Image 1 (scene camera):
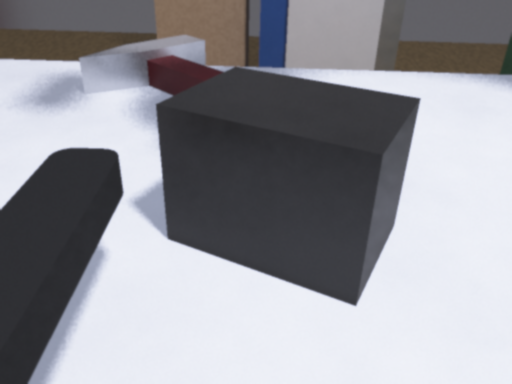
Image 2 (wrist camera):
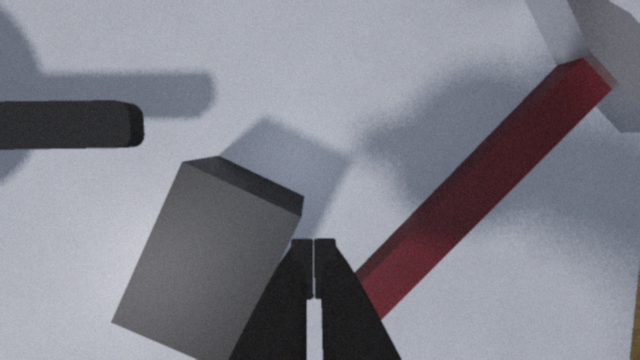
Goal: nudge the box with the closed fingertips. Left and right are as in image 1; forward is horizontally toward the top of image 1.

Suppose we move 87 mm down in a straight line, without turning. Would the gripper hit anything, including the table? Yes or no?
Yes
